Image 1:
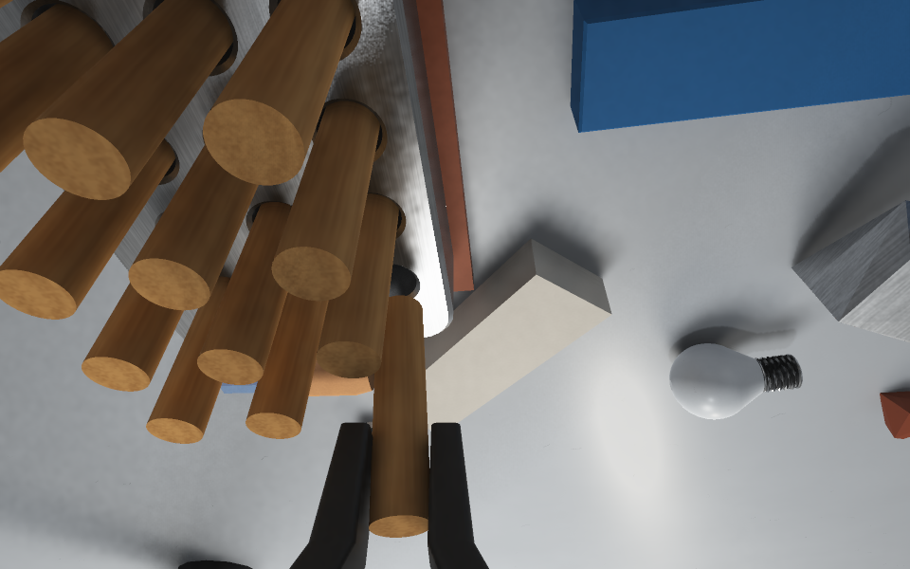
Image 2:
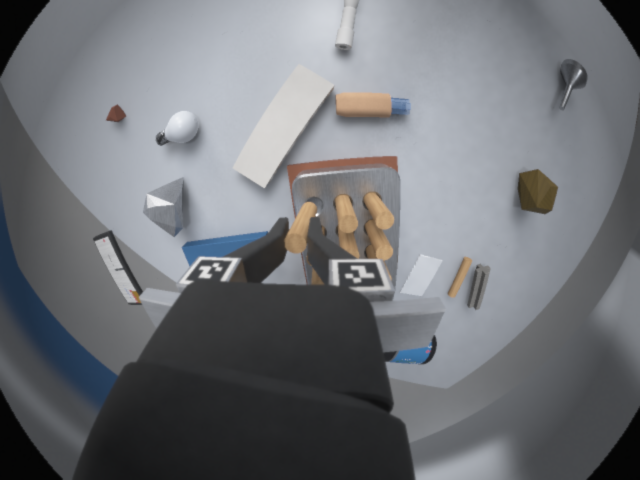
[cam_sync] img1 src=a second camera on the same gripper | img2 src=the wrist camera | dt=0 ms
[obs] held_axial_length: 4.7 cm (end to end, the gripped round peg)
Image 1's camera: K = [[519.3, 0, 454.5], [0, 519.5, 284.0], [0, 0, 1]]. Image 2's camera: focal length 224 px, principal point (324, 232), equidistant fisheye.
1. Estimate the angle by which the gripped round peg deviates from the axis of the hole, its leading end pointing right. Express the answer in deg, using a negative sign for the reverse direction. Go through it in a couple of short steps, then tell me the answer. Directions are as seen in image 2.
Leading end at (309, 209)
30 mm back along its center line: (301, 228)
If it were straight, that would be at (305, 228)
The difference has a component of 4.2 px left
At about 1.91 px/mm, that's 4.2 / 1.91 = 2.2 mm
Its back end leans asin(2.2 / 30) = 4° that way, so its leading end points right
So: 4
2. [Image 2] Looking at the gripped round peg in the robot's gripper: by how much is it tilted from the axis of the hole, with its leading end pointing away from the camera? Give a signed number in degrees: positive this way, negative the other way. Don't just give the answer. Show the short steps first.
Leading end at (309, 209)
30 mm back along its center line: (301, 228)
If it were straight, that would be at (305, 228)
The difference has a component of 0.8 px away from the camera
At about 1.74 px/mm, that's 0.8 / 1.74 = 0.5 mm
Its back end leans asin(0.5 / 30) = 1° that way, so its leading end points toward the camera
So: -1
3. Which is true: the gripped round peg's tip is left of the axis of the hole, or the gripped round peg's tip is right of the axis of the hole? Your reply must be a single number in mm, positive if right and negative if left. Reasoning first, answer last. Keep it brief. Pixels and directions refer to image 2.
Leading end at (309, 209), hole at (313, 206)
Gap along the axis ≈ 7.7 mm
Pushed straight in, it lands at (310, 205)
Its miss has a component of 3.9 px left
Scale that way ≈ 1.48 px/mm
Offset = 3.9 / 1.48 = 2.6 mm
So: -2.6
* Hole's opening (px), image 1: (391, 284)
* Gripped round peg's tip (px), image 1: (399, 310)
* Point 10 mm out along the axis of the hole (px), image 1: (387, 317)
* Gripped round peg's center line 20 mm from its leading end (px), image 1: (400, 386)
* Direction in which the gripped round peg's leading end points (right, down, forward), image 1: [-0.07, -0.73, 0.68]
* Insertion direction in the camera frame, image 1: [0.00, -0.73, 0.68]
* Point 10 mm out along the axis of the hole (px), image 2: (313, 211)
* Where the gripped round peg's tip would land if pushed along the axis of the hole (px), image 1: (402, 286)
